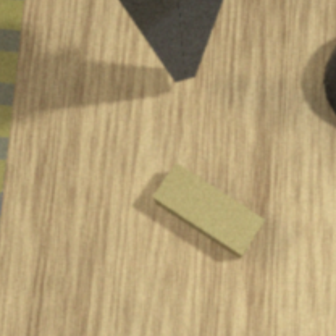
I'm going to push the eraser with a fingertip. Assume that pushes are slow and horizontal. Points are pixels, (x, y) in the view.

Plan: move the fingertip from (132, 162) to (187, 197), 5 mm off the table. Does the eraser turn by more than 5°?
No
